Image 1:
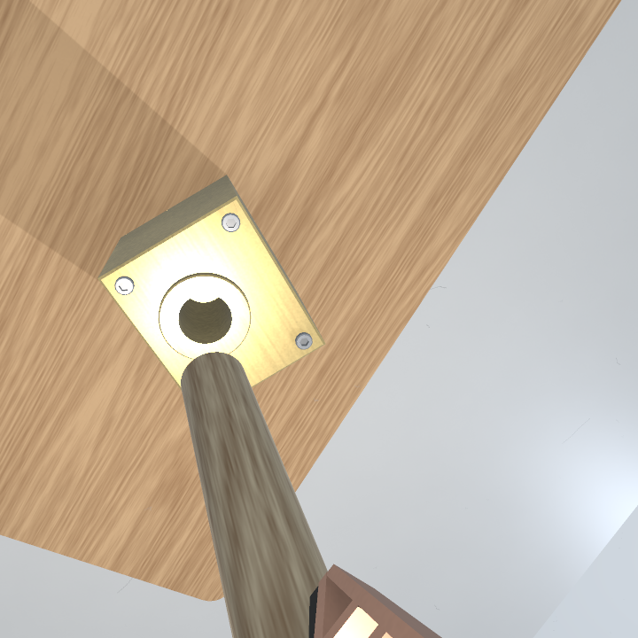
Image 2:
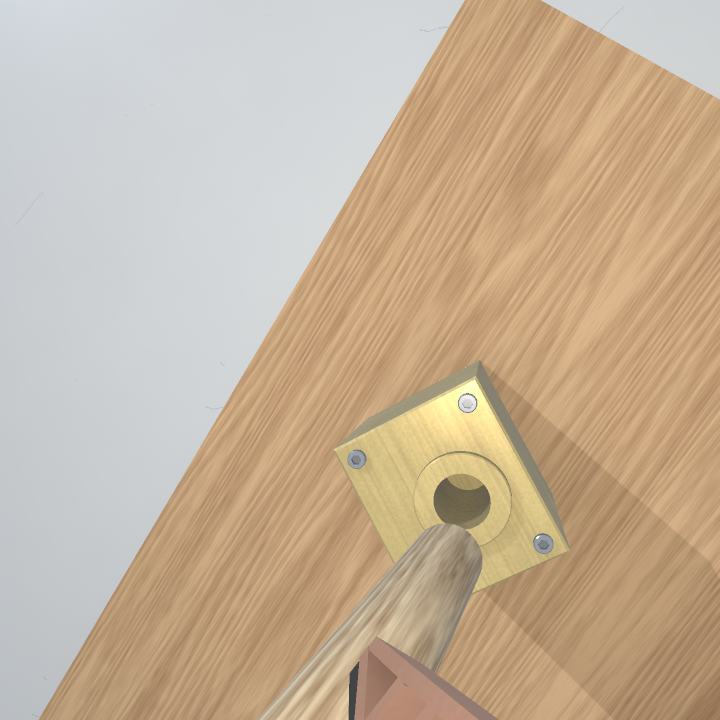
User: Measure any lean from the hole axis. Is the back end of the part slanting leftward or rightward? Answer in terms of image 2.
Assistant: It slants leftward.

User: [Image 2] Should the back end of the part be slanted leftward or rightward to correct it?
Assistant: It should be slanted rightward.

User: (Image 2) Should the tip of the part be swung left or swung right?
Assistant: It should be swung left.

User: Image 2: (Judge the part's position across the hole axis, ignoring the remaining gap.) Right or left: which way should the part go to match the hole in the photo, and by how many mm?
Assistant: Right, 1 mm

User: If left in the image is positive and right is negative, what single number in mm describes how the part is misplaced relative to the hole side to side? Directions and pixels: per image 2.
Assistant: +1 mm

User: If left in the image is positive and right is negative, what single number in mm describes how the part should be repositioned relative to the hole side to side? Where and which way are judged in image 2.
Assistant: -1 mm

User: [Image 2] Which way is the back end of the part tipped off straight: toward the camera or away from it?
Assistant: The back end is tipped toward the camera.
